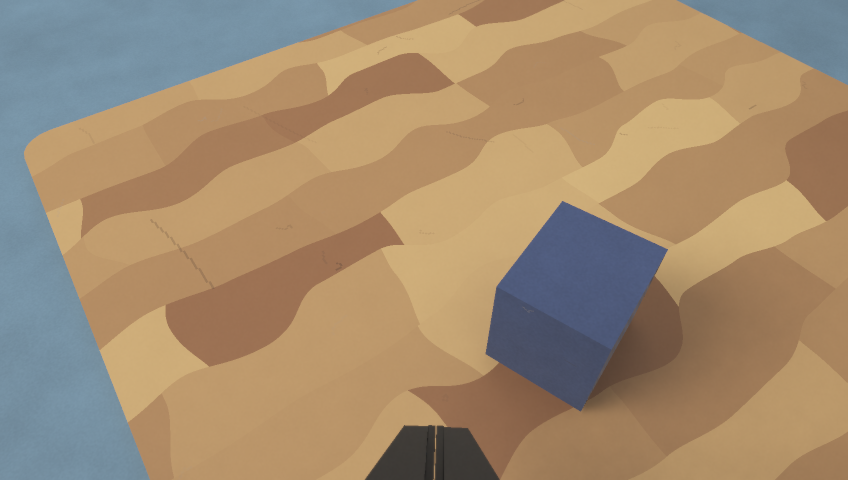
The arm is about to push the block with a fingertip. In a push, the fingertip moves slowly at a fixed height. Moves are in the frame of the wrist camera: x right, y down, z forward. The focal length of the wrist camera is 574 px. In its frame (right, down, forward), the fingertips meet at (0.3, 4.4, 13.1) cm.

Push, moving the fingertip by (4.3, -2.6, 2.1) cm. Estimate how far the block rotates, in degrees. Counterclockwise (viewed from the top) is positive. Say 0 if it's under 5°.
30

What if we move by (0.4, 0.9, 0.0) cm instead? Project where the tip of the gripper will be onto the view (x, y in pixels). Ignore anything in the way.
(451, 473)

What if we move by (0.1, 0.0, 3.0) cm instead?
(438, 397)

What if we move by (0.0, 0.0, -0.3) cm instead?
(436, 438)

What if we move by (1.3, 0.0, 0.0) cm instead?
(493, 434)

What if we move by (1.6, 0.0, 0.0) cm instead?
(504, 434)

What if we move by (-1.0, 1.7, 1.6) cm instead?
(396, 477)

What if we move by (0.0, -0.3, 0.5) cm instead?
(435, 414)
